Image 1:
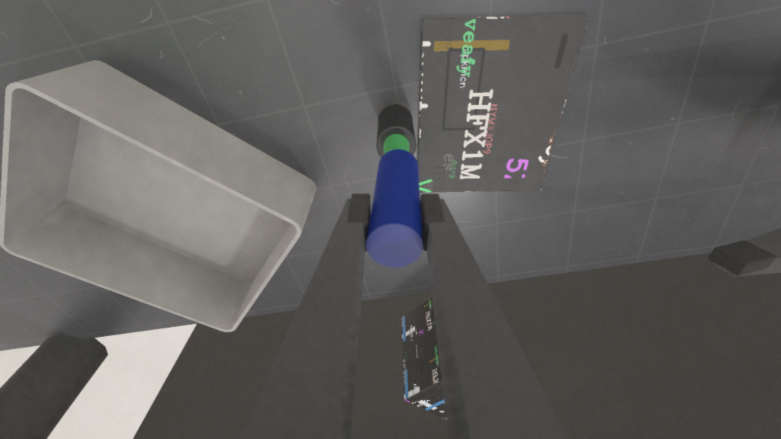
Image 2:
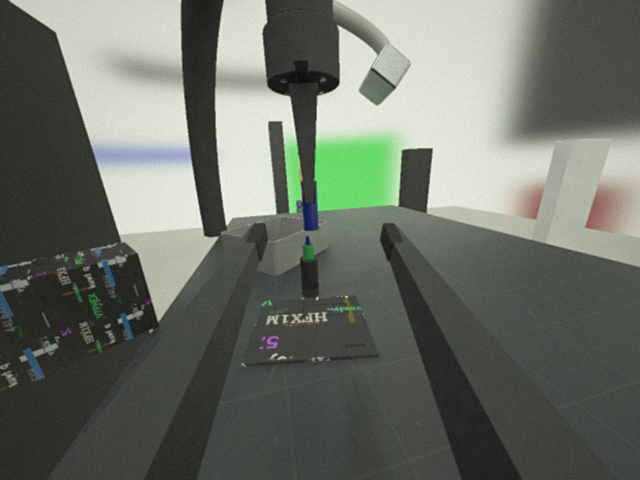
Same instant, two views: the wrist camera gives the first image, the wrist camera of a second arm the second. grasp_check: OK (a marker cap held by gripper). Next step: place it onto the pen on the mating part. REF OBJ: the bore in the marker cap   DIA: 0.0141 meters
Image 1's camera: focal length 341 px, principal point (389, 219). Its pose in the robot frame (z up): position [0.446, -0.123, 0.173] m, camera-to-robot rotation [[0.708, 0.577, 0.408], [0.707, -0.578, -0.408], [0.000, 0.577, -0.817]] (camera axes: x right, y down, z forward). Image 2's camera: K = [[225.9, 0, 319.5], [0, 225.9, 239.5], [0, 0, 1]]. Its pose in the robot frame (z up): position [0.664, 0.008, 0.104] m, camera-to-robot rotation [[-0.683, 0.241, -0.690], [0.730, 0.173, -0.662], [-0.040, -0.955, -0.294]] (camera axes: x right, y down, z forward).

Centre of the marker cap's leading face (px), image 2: (311, 229)
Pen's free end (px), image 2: (307, 235)
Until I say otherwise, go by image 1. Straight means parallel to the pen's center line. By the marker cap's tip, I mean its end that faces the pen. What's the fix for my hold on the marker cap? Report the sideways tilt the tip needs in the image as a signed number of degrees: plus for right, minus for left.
-3°
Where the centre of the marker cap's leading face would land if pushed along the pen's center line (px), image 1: (397, 159)
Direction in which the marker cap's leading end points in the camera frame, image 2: [0.04, 0.97, 0.25]
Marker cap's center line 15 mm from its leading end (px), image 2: (310, 216)
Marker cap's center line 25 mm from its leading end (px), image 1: (396, 198)
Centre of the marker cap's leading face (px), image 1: (398, 167)
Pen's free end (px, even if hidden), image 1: (397, 169)
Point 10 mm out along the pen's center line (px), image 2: (306, 227)
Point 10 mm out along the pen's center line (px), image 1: (397, 180)
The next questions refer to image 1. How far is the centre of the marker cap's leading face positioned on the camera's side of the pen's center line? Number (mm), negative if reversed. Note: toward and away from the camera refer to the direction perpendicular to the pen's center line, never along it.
5
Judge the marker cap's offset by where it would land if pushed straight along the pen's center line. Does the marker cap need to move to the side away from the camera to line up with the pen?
Yes
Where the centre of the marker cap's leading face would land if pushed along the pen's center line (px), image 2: (311, 235)
